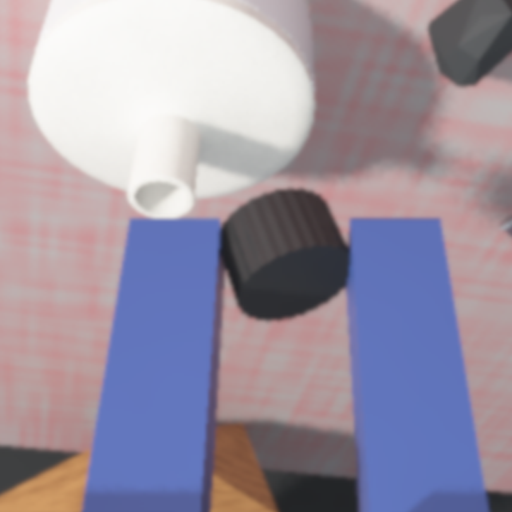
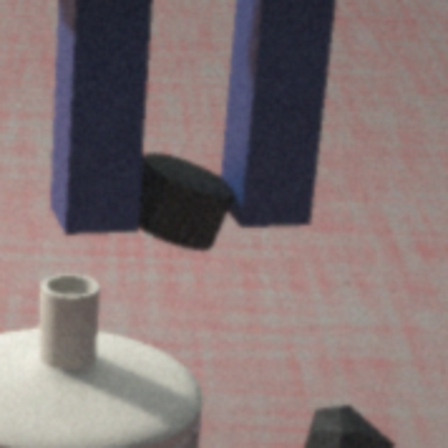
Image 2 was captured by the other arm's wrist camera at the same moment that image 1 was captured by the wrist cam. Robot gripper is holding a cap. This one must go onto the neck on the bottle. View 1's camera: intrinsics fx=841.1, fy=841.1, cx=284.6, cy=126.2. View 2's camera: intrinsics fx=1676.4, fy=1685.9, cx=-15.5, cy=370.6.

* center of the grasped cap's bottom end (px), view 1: [273, 227]
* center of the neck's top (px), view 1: [161, 198]
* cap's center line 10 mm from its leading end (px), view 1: [294, 279]
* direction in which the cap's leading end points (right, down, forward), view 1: [-0.32, -0.69, 0.65]
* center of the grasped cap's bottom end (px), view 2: [167, 227]
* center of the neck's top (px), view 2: [70, 285]
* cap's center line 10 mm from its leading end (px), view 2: [187, 179]
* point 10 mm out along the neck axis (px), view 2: [73, 234]
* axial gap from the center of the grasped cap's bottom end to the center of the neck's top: 9 mm
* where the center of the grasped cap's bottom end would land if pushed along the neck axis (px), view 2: [163, 272]
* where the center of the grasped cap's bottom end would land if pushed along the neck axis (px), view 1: [274, 183]
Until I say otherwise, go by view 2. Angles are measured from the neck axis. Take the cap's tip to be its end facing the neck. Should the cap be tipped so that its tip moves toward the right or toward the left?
Its tip should move toward the right.
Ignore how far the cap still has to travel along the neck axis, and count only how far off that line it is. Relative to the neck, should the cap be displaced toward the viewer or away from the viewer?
Toward the viewer
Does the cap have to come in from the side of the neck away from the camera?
Yes
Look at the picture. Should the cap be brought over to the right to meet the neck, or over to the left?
left
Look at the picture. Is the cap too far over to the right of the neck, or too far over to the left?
right
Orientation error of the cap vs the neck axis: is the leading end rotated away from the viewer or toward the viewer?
toward
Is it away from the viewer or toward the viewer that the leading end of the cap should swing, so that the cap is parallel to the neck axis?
away
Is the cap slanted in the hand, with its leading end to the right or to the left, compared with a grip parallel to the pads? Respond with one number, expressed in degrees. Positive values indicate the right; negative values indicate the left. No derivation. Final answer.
-19
